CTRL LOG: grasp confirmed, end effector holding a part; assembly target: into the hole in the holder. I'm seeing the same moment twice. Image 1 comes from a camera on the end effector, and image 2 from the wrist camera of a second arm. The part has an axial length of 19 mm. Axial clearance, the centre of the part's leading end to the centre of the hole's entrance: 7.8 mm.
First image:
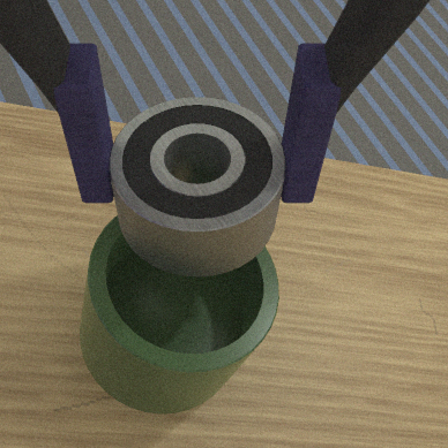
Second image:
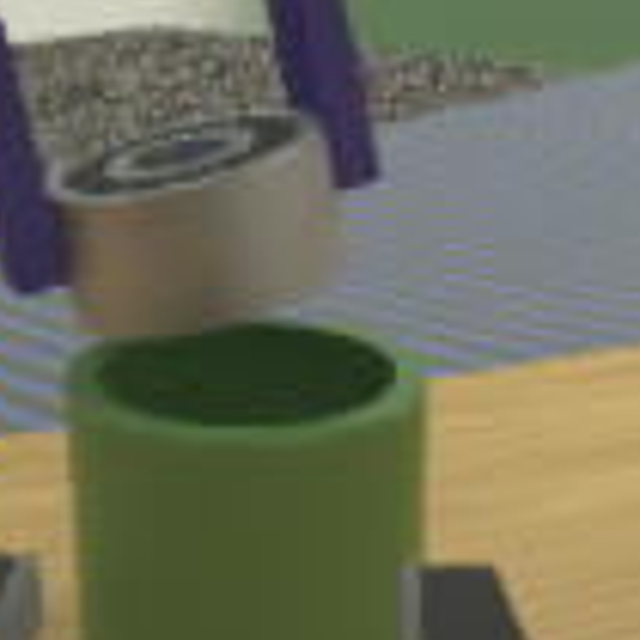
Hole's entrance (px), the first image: [186, 276]
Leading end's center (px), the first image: [197, 208]
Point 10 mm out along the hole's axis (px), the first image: [195, 256]
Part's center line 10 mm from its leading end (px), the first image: [197, 182]
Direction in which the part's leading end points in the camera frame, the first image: [0.00, 0.56, 0.83]
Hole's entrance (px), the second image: [246, 370]
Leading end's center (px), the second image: [211, 281]
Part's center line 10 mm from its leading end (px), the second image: [194, 212]
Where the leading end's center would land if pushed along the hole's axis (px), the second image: [212, 335]
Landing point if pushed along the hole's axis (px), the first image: [190, 224]

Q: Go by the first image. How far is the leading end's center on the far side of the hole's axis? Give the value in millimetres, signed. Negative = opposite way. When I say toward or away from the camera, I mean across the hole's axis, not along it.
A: +14

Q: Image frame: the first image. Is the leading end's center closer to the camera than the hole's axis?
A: No
